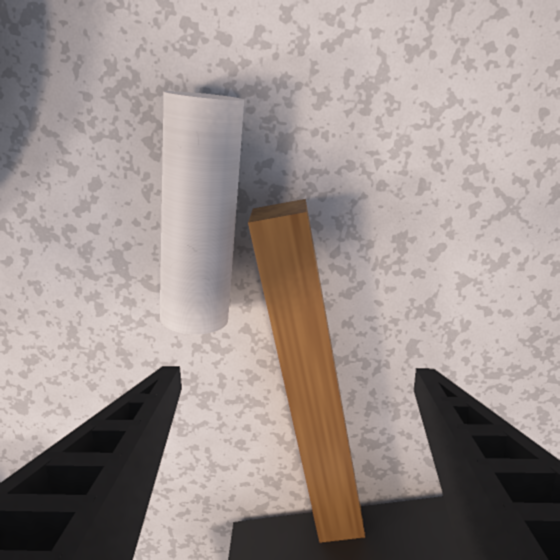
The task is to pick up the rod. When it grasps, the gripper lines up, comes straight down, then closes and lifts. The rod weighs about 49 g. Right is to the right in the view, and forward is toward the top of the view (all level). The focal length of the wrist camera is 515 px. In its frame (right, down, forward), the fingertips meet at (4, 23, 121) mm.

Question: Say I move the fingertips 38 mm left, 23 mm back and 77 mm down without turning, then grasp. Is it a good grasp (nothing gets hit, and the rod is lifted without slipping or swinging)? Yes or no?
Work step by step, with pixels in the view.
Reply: Open fingertips: (131, 318) and (269, 318)
Their height above the table: 25 mm
Way in: clear.
The fingers overlap it by 3 mm from their tips.
They meet a corner or a slope.
That's too steep for friction to hold.
Answer: No

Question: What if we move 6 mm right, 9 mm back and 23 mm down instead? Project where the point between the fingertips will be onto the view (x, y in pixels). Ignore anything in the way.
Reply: (317, 360)

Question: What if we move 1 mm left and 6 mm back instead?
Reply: (293, 400)

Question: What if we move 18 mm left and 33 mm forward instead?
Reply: (215, 245)

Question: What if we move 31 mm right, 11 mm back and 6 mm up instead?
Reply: (431, 435)
